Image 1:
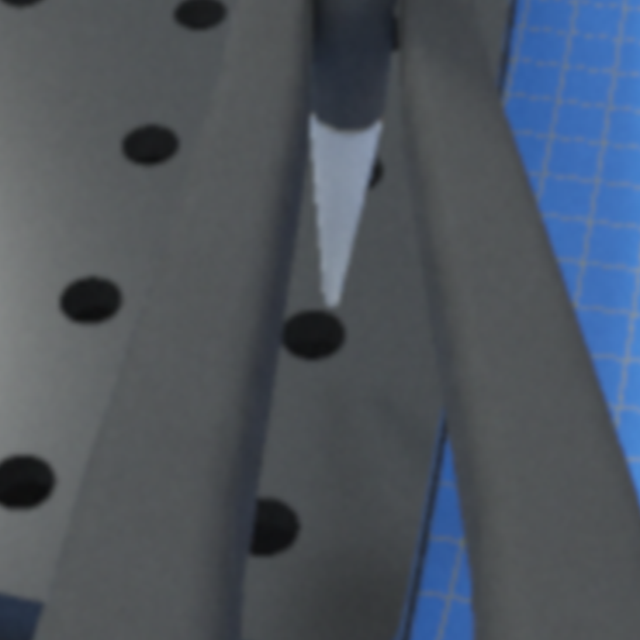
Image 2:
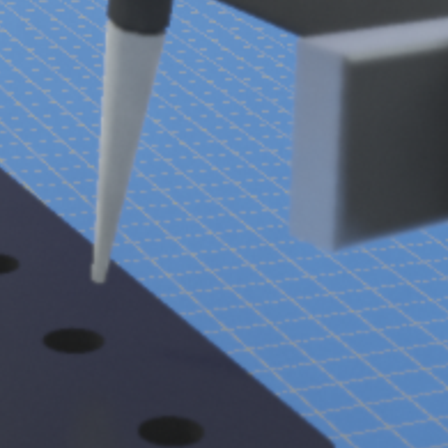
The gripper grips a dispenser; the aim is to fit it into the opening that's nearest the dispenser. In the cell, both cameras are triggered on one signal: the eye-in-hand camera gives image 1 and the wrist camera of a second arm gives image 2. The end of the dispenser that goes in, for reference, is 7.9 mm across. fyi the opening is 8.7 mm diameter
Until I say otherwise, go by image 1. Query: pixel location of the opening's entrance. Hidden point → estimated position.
x=312, y=334
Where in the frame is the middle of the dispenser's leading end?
x=331, y=300
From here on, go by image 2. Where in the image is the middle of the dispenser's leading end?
x=98, y=280
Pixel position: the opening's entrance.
x=73, y=340
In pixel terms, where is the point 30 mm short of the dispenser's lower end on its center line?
x=128, y=79
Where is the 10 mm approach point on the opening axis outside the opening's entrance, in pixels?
x=76, y=276
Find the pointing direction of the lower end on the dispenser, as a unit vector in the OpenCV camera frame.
[-0.22, 0.90, 0.37]
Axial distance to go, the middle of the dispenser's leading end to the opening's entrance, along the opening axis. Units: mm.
9.5 mm
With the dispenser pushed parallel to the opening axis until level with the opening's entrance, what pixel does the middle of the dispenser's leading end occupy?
x=95, y=341
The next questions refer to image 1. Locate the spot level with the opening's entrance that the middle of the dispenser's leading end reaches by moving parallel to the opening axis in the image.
x=332, y=345
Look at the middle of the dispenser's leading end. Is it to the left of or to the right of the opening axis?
right
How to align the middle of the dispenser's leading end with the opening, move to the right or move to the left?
left
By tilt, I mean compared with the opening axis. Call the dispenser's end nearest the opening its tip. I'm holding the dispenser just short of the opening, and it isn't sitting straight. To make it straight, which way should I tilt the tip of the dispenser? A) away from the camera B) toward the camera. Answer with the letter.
B
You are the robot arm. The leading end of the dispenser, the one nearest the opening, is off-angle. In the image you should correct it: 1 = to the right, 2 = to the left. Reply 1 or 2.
1
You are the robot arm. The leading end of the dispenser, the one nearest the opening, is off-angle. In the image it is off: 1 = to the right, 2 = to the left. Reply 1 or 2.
2
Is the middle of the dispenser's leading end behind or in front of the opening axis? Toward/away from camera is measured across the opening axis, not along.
in front
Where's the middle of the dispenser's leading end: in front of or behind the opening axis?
in front
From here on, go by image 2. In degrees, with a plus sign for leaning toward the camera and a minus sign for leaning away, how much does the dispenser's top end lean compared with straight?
+2°
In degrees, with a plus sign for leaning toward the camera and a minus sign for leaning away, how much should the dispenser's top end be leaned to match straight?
-2°
